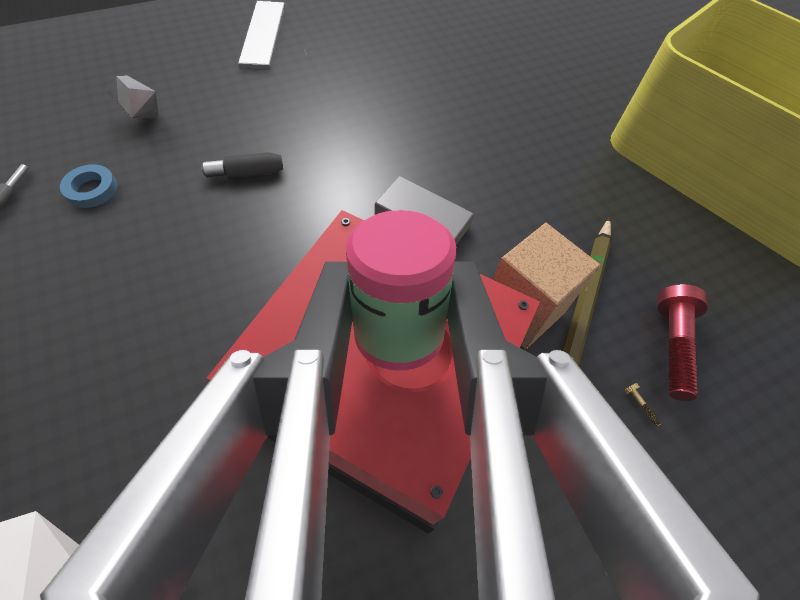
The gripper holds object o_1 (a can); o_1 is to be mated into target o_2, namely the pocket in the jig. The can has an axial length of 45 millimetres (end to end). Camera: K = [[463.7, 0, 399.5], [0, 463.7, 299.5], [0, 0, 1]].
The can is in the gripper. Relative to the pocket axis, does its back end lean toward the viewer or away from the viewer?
away
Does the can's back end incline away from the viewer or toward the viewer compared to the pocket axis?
away
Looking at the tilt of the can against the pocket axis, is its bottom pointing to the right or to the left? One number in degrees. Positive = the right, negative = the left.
4
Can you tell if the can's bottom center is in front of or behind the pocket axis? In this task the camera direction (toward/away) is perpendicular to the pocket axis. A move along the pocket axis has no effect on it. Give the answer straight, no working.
in front
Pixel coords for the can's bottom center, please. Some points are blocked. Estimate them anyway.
[399, 335]
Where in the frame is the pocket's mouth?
[411, 346]
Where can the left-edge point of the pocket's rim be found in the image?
[370, 339]
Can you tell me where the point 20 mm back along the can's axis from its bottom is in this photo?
[399, 298]
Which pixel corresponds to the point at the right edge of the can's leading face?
[437, 340]
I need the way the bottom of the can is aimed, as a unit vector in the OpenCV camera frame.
[-0.01, 0.66, 0.75]
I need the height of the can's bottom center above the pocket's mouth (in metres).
0.0142 m
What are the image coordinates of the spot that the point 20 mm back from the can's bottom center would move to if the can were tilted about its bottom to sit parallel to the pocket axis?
[402, 308]
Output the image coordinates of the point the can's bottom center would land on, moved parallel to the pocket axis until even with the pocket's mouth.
[397, 352]
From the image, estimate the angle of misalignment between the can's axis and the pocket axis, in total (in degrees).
12°
